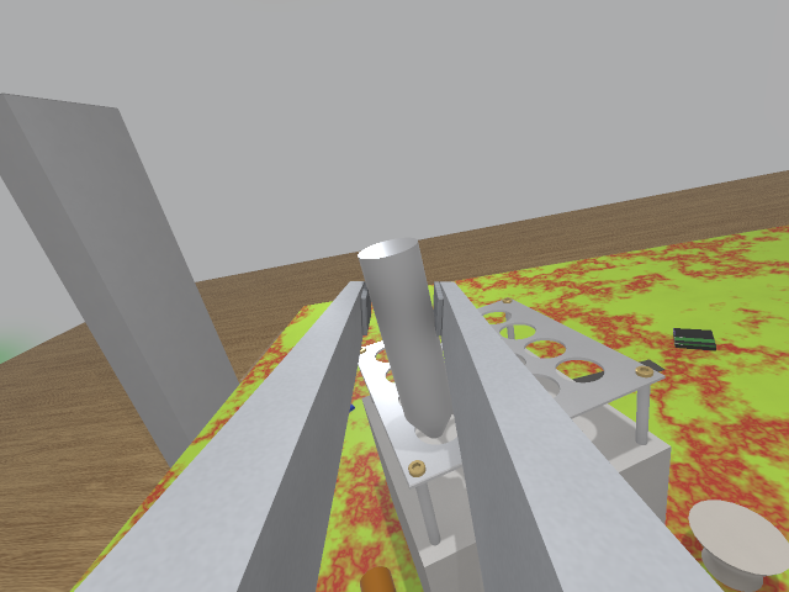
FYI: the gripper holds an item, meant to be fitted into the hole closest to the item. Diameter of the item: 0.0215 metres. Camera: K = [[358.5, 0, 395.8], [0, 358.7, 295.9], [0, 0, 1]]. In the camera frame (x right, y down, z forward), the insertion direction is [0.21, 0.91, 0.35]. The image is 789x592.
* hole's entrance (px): (438, 426)
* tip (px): (434, 431)
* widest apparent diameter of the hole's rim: 48 px
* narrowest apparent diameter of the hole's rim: 34 px
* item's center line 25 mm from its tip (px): (423, 385)
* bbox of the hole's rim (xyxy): [414, 409, 462, 444]
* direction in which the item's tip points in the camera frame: [0.23, 0.90, 0.38]
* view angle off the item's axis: 46.4°
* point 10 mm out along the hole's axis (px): (434, 408)
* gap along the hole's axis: 1.4 mm
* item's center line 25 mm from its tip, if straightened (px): (424, 384)
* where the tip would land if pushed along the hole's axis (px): (435, 434)

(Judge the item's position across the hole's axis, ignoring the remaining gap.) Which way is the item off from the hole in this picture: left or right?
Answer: left

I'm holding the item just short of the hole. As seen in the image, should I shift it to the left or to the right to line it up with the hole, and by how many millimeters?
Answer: To the right, 2.1 mm

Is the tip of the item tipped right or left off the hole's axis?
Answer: right

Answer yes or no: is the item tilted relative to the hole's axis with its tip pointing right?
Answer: yes

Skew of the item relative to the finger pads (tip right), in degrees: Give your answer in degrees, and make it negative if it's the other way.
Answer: 13.5

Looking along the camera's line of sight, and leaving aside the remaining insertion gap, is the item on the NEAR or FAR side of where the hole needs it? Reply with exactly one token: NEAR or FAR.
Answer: NEAR

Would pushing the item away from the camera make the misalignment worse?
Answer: No
